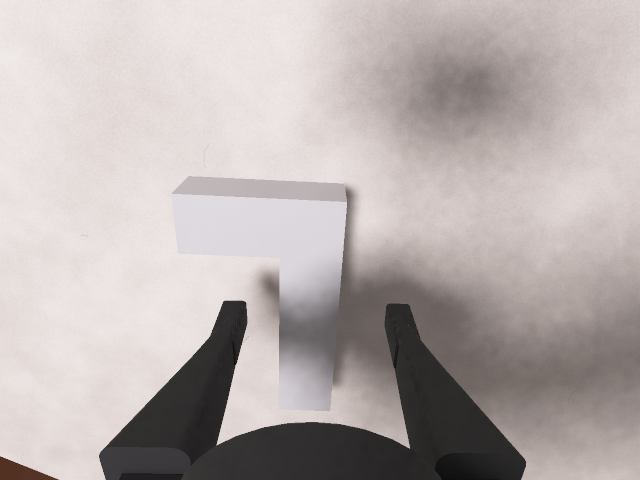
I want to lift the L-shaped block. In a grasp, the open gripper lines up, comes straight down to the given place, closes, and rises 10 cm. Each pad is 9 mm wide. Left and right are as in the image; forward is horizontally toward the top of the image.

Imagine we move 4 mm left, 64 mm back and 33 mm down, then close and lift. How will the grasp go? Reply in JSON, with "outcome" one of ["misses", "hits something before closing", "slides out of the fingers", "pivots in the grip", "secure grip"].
{"outcome": "secure grip"}

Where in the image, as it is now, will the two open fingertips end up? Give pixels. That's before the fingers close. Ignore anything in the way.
(257, 372) and (361, 374)

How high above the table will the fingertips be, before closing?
9 mm

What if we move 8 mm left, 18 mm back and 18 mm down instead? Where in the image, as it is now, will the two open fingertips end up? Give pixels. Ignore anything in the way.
(240, 321) and (361, 324)

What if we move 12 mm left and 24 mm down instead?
(231, 282) and (353, 284)
